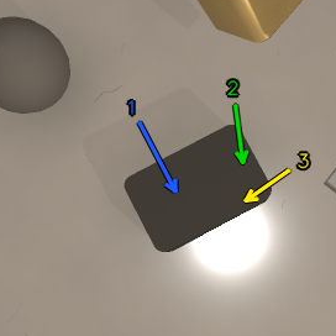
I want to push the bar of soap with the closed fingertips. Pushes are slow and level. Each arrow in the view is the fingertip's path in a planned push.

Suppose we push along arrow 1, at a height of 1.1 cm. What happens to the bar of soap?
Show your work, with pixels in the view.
The push goes from (139, 123) to (175, 191).
In the view, it goes mostly down.
The center of mass is at (199, 189).
The push's line passes left of the center of mass.
Pushing down, left of the center of mass, turns it counterclockwise.
Answer: It slides, and turns counterclockwise by about 25° (seen from above).
